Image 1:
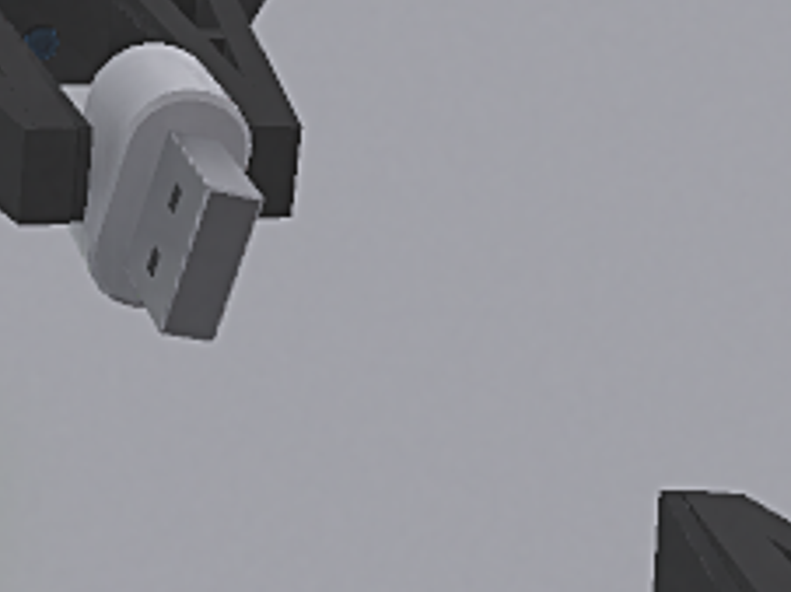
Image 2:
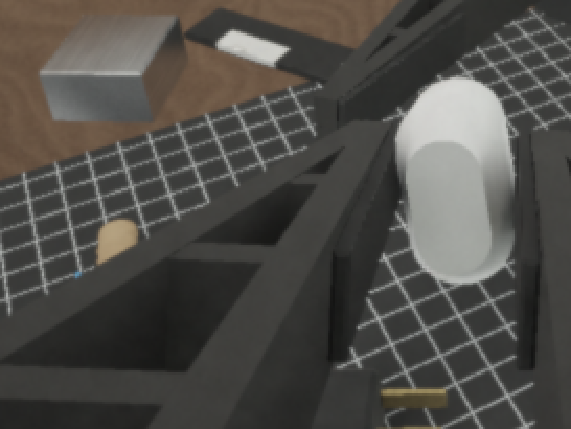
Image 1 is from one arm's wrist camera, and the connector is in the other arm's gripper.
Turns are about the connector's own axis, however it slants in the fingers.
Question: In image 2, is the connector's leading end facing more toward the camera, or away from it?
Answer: Away
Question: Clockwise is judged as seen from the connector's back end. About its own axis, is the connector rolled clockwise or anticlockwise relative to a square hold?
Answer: Anticlockwise
